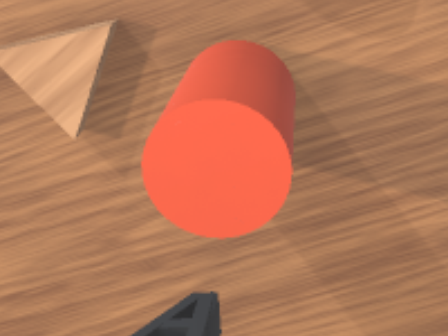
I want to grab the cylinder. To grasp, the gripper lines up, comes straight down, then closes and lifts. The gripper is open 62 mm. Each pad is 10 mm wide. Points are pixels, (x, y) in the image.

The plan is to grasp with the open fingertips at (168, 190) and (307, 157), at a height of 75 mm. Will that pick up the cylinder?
Yes
